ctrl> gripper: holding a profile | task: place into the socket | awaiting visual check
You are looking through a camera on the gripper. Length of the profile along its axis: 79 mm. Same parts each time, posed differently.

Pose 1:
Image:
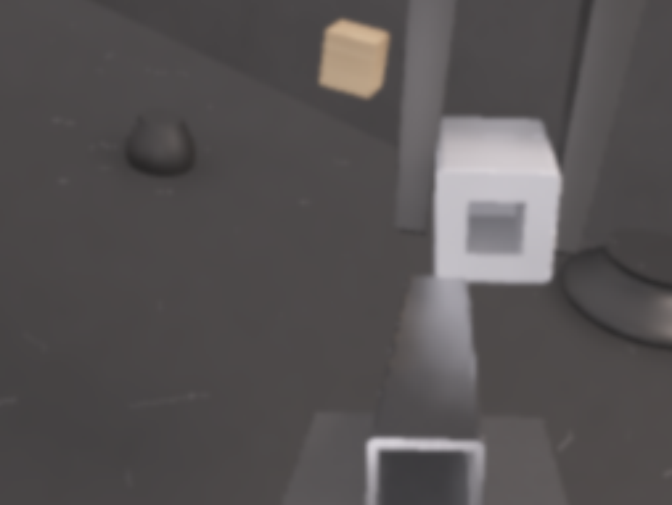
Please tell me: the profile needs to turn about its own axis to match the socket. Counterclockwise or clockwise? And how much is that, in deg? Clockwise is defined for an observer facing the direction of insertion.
0.0 degrees
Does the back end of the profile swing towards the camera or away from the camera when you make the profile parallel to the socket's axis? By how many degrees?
16.1 degrees away
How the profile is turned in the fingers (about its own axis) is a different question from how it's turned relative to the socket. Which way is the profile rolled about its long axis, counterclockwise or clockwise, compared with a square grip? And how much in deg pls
0.1 degrees clockwise
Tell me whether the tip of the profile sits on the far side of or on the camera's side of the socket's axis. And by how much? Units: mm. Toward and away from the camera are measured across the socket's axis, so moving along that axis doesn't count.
2.5 mm to the far side
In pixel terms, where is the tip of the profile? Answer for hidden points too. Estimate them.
[436, 305]
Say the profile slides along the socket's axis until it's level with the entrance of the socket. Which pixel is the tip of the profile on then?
[437, 243]
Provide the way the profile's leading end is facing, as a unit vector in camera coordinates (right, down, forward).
[0.00, -0.26, 0.97]

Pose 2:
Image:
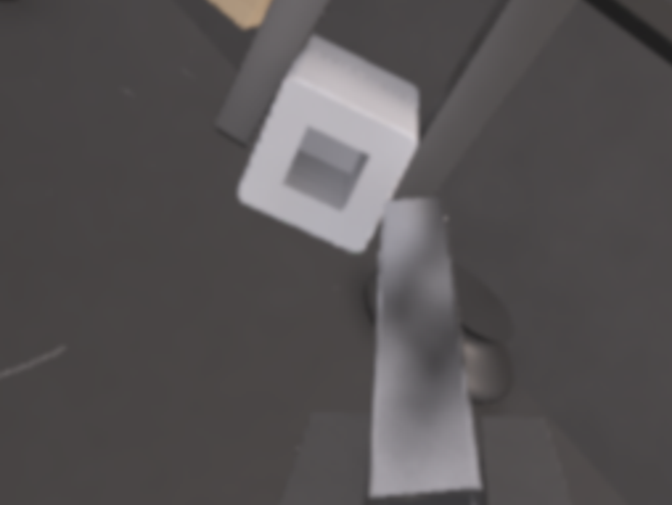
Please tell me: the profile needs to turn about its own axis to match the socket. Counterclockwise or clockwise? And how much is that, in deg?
31.6 degrees clockwise
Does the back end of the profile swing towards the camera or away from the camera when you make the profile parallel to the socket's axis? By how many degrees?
2.3 degrees away
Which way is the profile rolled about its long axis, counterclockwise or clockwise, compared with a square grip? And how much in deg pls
6.1 degrees counterclockwise
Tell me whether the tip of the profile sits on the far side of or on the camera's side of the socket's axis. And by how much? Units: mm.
5.5 mm to the far side
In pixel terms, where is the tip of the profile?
[416, 228]
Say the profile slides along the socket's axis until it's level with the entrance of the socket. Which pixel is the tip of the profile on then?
[416, 215]
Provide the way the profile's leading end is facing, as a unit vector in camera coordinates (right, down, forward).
[-0.04, -0.46, 0.88]

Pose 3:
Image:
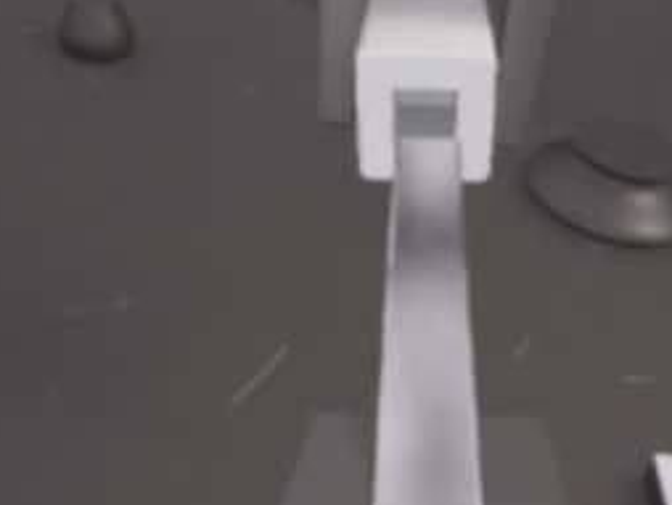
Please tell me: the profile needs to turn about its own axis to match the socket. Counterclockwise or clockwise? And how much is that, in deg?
0.0 degrees
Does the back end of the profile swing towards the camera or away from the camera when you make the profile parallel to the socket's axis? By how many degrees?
0.0 degrees
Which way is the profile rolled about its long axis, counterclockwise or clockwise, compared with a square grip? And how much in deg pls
0.0 degrees
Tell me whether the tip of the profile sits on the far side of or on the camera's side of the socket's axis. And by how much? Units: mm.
0.3 mm to the far side
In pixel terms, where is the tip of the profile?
[427, 168]
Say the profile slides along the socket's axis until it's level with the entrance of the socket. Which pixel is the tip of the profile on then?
[427, 121]
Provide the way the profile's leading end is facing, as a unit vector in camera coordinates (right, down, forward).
[-0.01, -0.61, 0.79]

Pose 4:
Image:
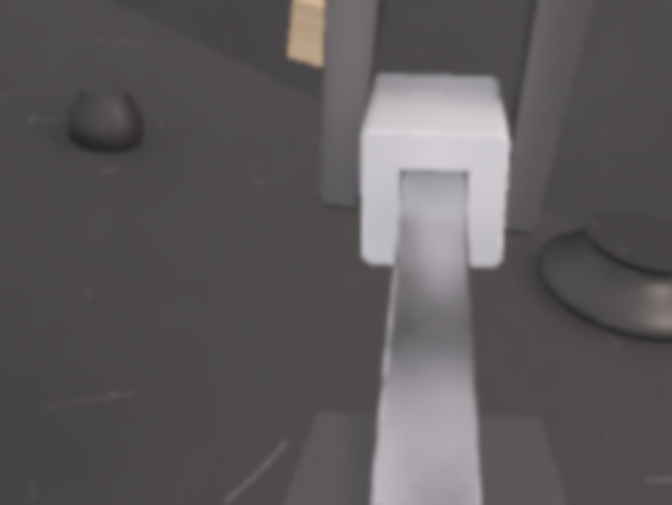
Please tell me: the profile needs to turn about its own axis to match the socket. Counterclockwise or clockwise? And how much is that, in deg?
0.0 degrees
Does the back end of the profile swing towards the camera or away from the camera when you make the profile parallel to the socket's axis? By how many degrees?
0.0 degrees
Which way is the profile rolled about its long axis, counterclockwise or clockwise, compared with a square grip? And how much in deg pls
0.0 degrees
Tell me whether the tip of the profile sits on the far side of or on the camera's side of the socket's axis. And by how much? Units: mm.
0.0 mm
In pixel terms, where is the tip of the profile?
[433, 203]
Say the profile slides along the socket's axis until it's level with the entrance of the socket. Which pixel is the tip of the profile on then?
[433, 202]
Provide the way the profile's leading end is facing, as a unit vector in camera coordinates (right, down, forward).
[0.00, -0.53, 0.85]

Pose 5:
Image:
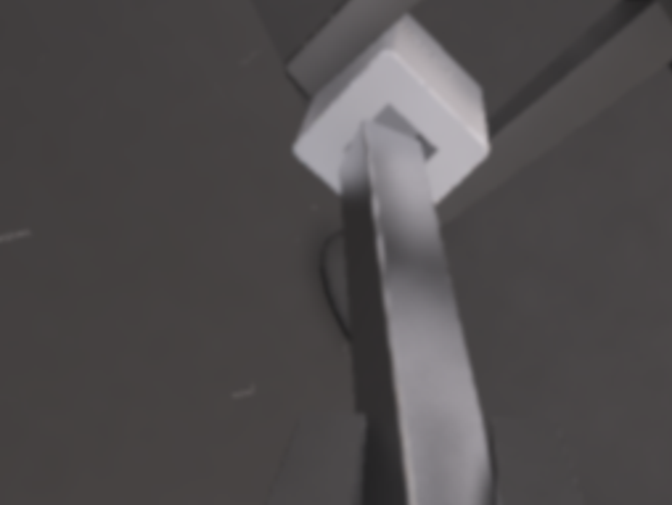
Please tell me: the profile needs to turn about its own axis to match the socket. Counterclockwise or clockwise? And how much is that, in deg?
18.0 degrees clockwise
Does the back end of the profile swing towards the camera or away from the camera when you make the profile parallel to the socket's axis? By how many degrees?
6.3 degrees towards
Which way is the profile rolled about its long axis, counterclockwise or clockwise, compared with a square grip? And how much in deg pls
25.6 degrees clockwise
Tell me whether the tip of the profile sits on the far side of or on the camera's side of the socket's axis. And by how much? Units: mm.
0.6 mm to the camera's side
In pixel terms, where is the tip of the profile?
[379, 157]
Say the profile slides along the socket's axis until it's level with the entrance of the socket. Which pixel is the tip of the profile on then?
[381, 145]
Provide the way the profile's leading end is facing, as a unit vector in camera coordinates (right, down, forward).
[-0.12, -0.63, 0.77]

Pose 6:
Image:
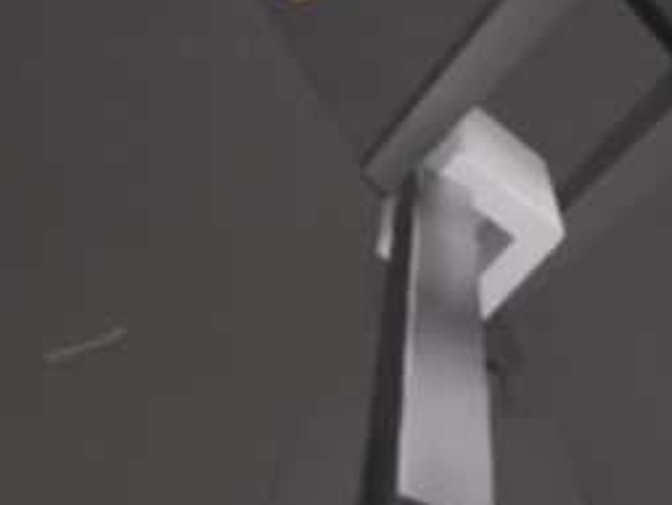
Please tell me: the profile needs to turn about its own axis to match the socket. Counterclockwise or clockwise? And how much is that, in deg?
11.9 degrees clockwise
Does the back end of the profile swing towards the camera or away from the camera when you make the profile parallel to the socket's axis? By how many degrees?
0.0 degrees
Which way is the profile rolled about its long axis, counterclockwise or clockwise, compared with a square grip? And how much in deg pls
25.4 degrees clockwise
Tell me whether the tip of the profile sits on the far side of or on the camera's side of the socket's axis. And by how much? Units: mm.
8.6 mm to the camera's side
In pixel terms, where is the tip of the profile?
[432, 203]
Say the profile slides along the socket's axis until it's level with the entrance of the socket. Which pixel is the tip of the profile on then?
[433, 196]
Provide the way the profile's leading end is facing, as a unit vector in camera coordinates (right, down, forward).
[0.00, -0.53, 0.85]

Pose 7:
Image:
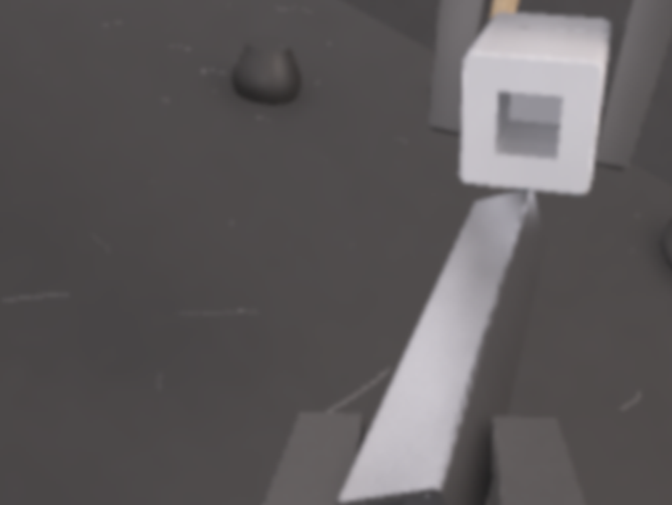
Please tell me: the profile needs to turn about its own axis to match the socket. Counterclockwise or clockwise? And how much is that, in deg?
19.8 degrees clockwise
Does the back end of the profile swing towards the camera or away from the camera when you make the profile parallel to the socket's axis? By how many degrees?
2.9 degrees away
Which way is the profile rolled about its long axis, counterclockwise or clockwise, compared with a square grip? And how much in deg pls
19.3 degrees counterclockwise
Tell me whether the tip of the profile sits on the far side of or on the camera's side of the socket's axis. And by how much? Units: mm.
10.7 mm to the far side
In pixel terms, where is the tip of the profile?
[510, 223]
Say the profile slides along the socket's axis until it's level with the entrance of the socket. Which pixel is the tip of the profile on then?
[522, 186]
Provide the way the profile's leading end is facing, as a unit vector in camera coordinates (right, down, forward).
[0.18, -0.47, 0.86]
